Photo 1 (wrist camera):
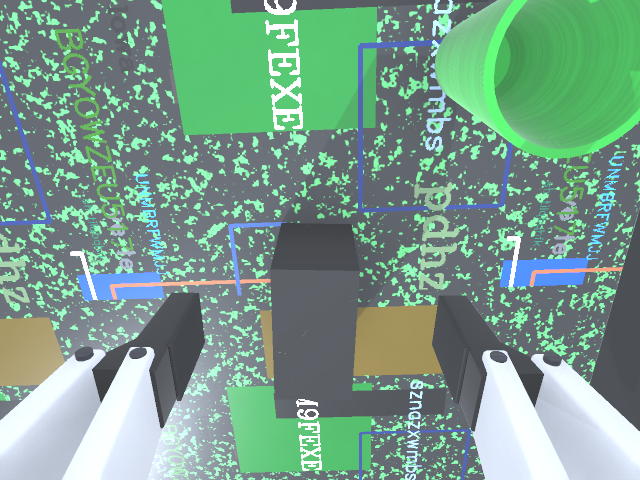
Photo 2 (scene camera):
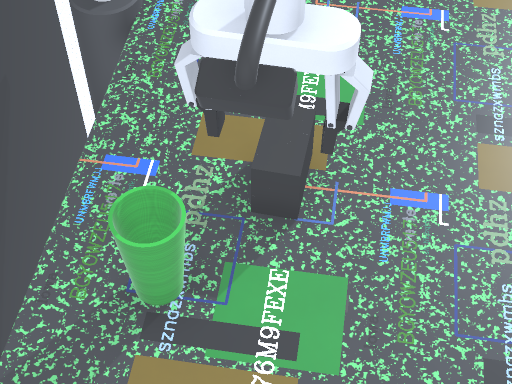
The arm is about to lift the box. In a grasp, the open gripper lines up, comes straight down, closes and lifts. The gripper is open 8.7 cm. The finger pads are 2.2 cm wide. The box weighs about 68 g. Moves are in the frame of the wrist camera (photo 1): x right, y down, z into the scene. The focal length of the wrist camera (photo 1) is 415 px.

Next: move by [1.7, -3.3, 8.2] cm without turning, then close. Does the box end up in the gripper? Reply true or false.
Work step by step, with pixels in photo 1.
Open fingertips: [273, 233] and [425, 235]
Their height above the table: 3.8 cm
Way in: clear.
The fingers overlap it by 2.8 cm from their tips.
They only catch its edge, so the first finger pushes it aside.
Answer: false

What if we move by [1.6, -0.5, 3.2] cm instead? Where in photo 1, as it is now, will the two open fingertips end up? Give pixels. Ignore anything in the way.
[258, 294] and [451, 296]

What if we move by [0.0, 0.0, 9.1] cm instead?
[245, 289] and [392, 290]

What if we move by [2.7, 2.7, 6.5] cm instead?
[288, 346] and [452, 348]
